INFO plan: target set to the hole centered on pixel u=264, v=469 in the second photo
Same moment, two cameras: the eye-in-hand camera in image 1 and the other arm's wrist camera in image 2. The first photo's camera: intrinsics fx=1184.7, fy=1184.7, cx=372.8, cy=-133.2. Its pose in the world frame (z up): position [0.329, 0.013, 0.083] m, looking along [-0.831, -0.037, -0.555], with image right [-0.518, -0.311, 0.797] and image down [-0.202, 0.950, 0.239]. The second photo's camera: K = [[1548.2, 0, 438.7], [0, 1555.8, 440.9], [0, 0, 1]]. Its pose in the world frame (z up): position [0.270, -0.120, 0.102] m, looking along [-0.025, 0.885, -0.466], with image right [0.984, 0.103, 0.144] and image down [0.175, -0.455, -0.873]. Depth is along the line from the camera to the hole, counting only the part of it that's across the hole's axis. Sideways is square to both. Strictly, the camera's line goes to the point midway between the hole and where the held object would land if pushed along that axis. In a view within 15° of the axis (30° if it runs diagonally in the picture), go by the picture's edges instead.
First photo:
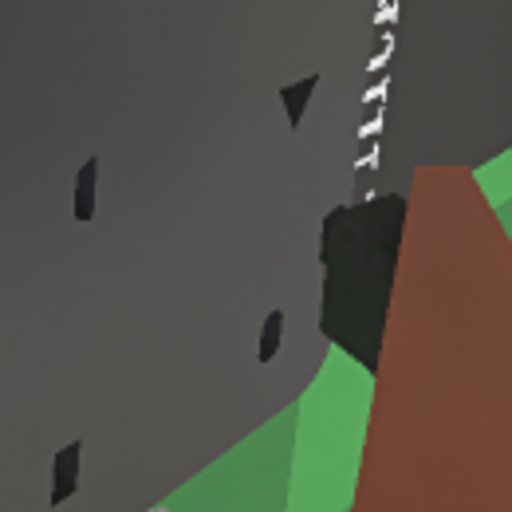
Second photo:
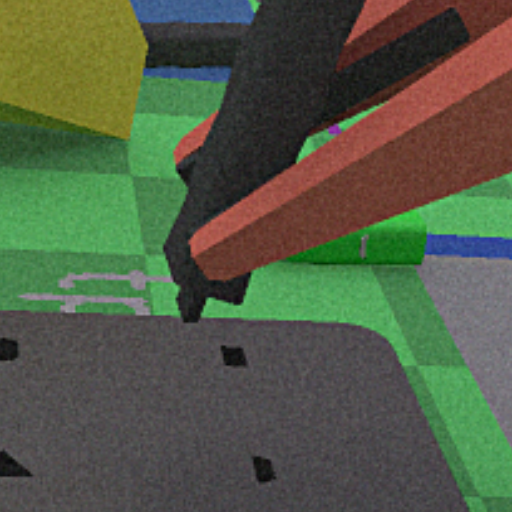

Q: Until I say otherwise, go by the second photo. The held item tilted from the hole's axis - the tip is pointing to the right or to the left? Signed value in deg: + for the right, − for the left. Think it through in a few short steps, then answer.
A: Tip at [186, 313]
30 mm back along its center line: [282, 72]
If it were straight, that would be at [206, 55]
The difference has a component of 77.0 px to the right
At about 9.39 px/mm, that's 77.0 / 9.39 = 8.2 mm
Its back end leans asin(8.2 / 30) = 16° that way, so its tip points to the left
Answer: -16
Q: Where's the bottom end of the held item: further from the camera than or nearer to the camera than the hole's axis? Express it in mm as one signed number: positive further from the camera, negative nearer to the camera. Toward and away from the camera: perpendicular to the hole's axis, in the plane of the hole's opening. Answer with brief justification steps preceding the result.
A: The second photo: tip at [186, 313], hole at [264, 469]
The first photo: tip at [329, 236], hole at [85, 191]
Let g be the gap along the axis, d the offset away from the second photo's camera, and s the offset to the right in the second photo
s ≈ -10.8 mm
In the second photo it looks 17.0 mm out along the axis: 0.87 g + 0.49 d + 0.02 s = 17.0
In the first photo it looks -7.4 mm across the axis (down is positive): 0.85 d + 0.53 s = -7.4
Solving: g = 20.9 mm, d = -2.0 mm
Answer: -2.0
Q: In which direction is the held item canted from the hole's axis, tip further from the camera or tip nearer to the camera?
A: Nearer
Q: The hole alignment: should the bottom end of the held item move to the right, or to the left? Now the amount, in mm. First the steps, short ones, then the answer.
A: Tip at [186, 313], hole at [264, 469]
Gap along the axis ≈ 20.9 mm
Pushed straight in, it lands at [175, 470]
Its miss has a component of 88.3 px to the left
Scale that way ≈ 8.2 px/mm
Offset = 88.3 / 8.2 = 10.8 mm
Answer: Right, 10.8 mm
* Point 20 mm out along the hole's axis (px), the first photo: [241, 283]
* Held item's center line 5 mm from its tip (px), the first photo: [362, 264]
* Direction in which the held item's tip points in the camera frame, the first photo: [-0.60, -0.27, 0.75]
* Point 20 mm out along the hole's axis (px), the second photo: [279, 322]
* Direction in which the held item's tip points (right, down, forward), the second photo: [-0.40, 0.84, 0.37]
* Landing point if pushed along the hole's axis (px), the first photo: [170, 151]
